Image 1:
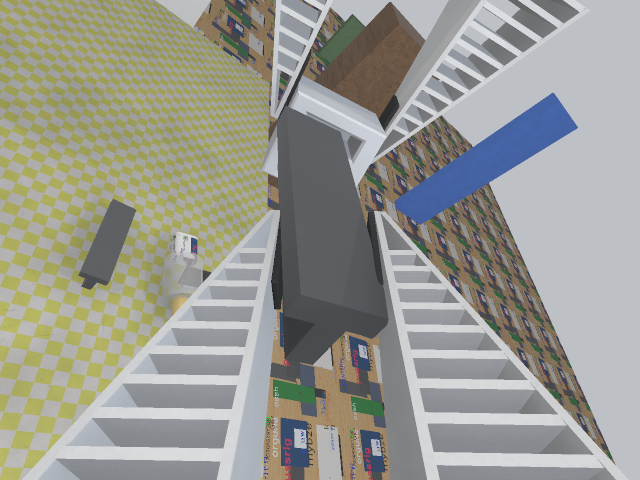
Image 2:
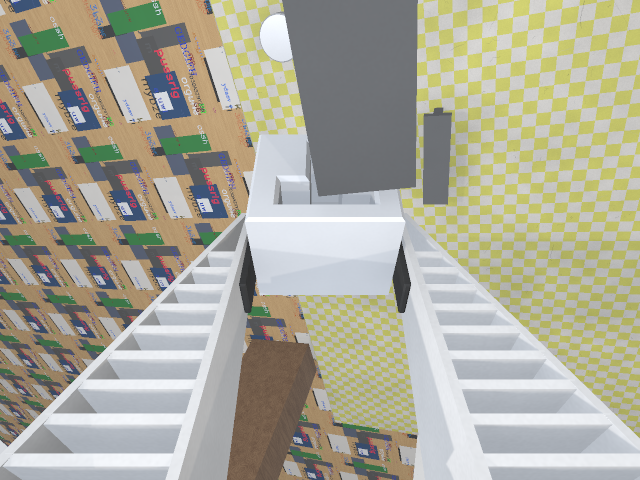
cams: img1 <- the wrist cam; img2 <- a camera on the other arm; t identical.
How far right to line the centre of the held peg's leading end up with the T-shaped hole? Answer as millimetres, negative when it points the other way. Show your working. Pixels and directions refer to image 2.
Tip at (364,166), T-shaped hole at (326,169)
Gap along the axis ≈ 2.1 mm
Pushed straight in, it lands at (363,172)
Its miss has a component of 37.6 px right
Scale that way ≈ 3.99 px/mm
Offset = 37.6 / 3.99 = 9.4 mm
So: -9.4

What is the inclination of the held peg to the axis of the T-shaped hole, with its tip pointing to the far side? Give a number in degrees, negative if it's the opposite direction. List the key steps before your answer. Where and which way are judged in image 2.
If it were straight, the held peg would be seen about 51° from end-on
It's seen about 58° from end-on
Its back end leans 58 - 51 = 7° to the far side, so its tip points to the near side
So: -7

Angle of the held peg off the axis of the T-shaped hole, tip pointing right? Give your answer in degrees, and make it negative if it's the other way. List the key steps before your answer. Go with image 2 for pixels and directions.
Tip at (364,166)
30 mm back along its center line: (353,35)
If it were straight, that would be at (377,40)
The difference has a component of 24.5 px left
At about 5.19 px/mm, that's 24.5 / 5.19 = 4.7 mm
Its back end leans asin(4.7 / 30) = 9° that way, so its tip points right
So: +9
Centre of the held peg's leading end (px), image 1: (299,144)
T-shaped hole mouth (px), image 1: (321,155)
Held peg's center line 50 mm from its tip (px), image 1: (310,237)
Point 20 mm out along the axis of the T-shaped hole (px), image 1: (322,177)
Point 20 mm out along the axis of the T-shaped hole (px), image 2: (327,96)
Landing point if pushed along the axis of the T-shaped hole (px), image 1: (299,142)

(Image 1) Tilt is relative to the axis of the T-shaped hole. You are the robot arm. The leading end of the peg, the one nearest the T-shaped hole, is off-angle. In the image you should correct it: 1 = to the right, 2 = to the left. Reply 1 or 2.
1

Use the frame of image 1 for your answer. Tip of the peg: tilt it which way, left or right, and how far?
4° to the right

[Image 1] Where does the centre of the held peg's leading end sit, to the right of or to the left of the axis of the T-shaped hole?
Left

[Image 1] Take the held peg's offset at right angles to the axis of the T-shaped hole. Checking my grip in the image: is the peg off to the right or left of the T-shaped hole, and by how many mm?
Left, 7.9 mm
